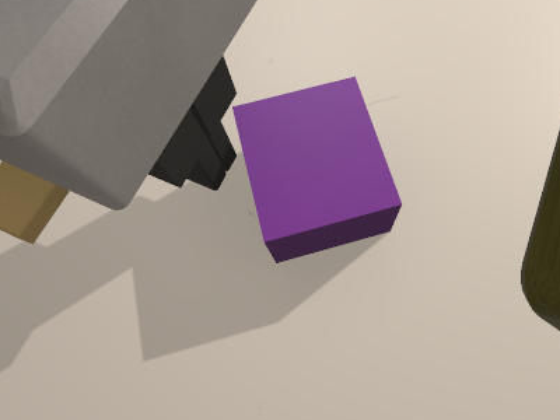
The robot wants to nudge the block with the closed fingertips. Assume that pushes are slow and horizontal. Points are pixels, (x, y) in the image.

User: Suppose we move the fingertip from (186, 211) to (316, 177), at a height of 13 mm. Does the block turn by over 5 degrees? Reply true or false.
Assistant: false
